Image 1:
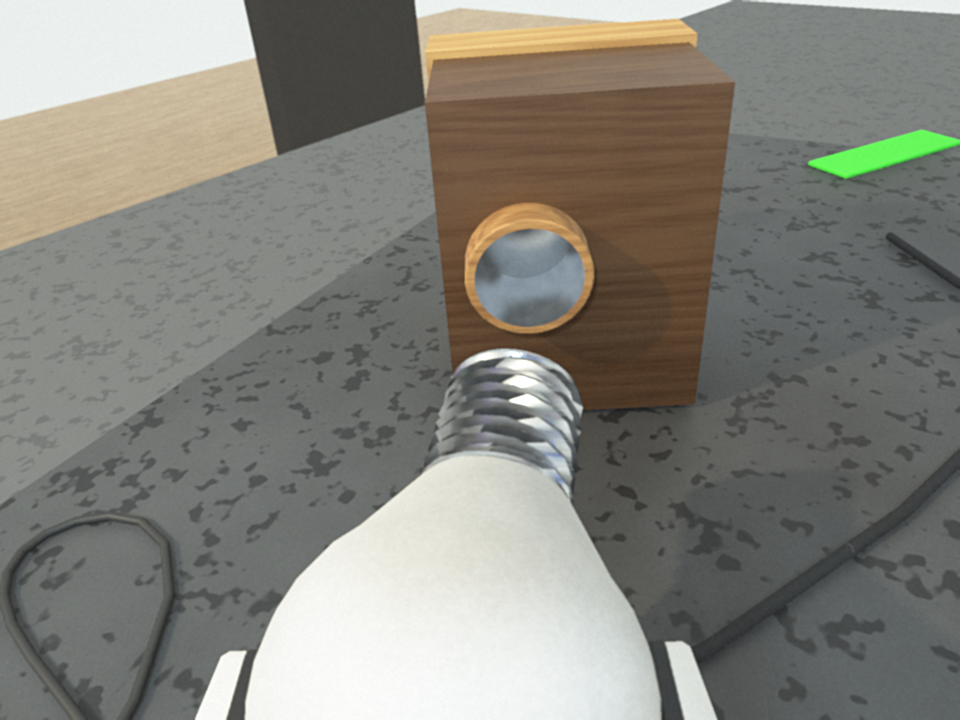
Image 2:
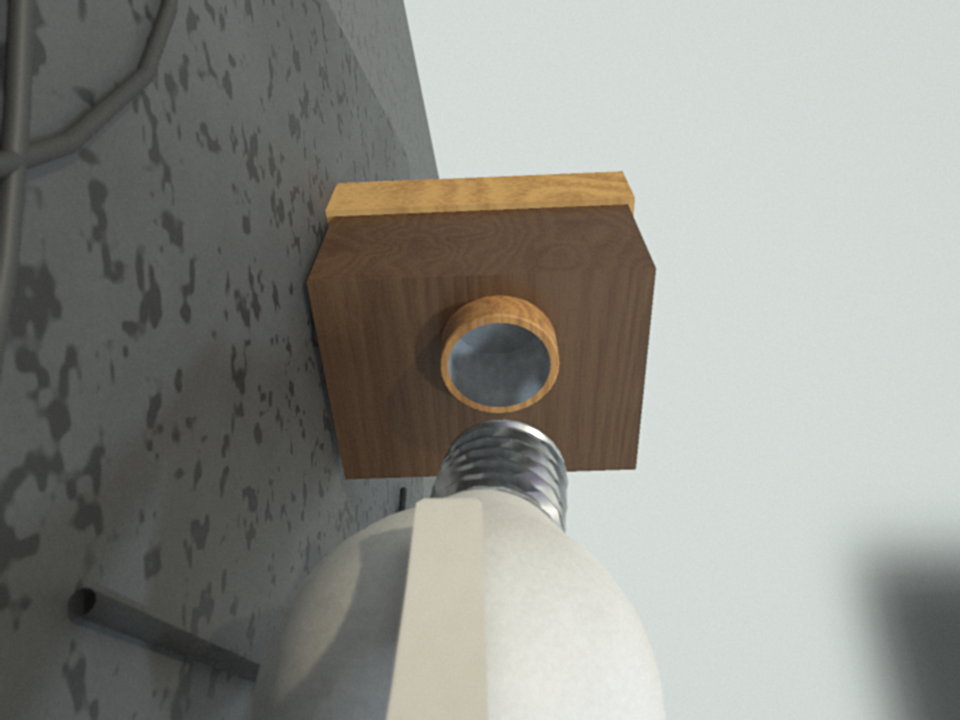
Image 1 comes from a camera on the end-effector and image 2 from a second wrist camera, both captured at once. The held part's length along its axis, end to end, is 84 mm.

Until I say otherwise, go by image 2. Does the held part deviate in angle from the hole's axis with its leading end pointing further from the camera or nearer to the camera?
further

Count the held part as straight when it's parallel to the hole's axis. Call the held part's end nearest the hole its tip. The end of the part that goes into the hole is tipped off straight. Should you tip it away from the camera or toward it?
toward

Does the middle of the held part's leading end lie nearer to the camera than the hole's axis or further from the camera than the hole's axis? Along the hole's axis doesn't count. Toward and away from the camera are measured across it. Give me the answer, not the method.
nearer

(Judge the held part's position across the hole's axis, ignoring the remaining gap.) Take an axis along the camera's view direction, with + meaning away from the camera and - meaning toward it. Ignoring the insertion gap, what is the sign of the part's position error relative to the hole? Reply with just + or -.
-

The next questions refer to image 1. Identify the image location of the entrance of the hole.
[529, 279]

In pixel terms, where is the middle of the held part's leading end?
[514, 396]

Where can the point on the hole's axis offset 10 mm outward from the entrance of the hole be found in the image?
[532, 300]

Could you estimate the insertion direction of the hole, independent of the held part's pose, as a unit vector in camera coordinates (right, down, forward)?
[-0.01, -0.56, 0.83]

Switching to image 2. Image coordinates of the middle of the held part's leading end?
[504, 472]

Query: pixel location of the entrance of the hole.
[499, 366]

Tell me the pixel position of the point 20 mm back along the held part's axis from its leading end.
[493, 532]

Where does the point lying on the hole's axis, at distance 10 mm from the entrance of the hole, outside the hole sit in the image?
[500, 389]

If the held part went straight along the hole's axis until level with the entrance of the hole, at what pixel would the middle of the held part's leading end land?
[499, 348]

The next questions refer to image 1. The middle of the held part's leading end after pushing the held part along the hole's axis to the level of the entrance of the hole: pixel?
[506, 281]
